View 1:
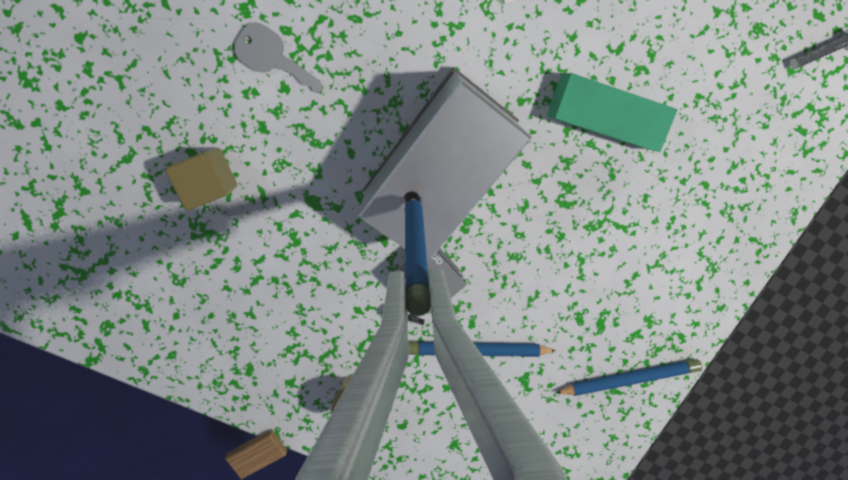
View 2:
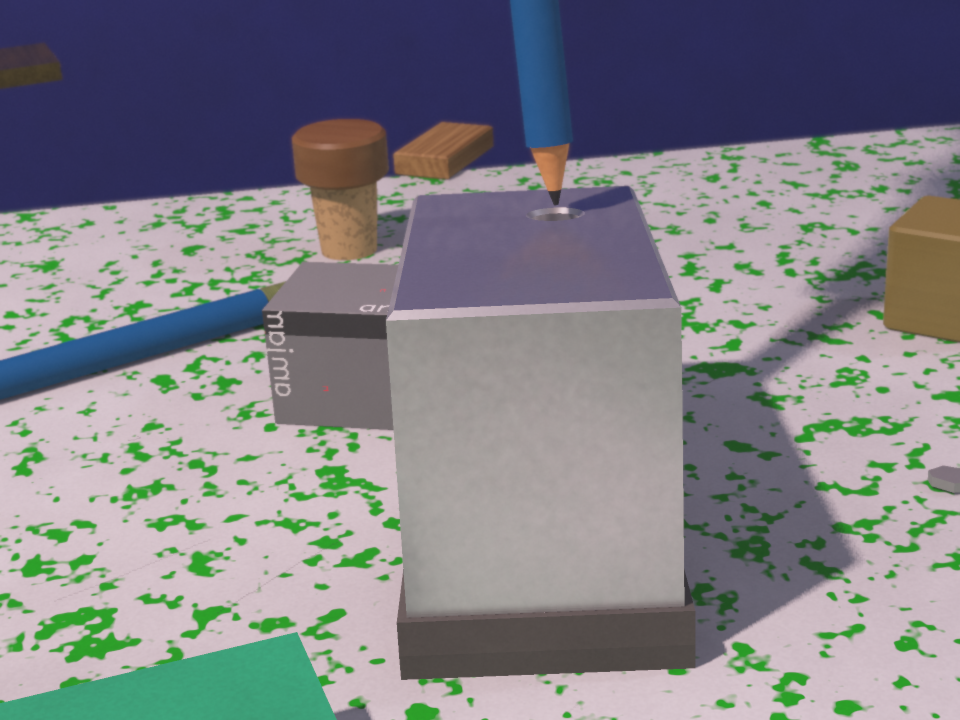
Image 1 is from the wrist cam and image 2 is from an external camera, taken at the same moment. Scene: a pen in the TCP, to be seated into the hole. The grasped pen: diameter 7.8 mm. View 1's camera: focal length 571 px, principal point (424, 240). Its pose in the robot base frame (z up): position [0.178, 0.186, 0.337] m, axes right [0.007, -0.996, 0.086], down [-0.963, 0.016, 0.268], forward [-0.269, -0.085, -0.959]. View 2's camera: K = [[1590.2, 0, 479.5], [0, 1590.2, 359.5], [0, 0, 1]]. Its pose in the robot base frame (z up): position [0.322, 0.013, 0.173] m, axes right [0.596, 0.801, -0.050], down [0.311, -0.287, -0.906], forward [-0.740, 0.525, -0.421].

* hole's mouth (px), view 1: (411, 200)
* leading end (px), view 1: (413, 199)
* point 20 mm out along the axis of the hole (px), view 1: (411, 214)
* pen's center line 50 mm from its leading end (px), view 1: (415, 249)
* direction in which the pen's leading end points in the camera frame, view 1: [-0.04, -0.44, 0.90]
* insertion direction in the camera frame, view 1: [-0.01, -0.36, 0.93]
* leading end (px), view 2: (556, 204)
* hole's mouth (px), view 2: (555, 214)
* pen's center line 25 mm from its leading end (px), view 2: (539, 52)
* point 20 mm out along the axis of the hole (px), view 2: (551, 94)
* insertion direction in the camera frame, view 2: [0.05, 0.95, 0.31]
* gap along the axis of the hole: 1.9 mm
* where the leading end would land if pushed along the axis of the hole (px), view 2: (556, 216)
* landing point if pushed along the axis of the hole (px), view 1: (413, 198)
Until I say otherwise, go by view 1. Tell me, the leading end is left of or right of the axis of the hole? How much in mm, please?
right, 0.7 mm
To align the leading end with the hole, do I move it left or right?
left
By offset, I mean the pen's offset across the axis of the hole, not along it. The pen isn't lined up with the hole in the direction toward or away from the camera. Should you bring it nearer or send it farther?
Farther
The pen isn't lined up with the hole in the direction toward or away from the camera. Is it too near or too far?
Too near
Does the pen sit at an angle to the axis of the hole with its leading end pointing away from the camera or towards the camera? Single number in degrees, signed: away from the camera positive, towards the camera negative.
-5
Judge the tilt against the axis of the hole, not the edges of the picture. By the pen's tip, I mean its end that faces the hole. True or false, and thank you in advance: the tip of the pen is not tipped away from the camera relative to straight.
True
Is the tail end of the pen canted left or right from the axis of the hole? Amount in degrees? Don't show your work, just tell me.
right, 1°
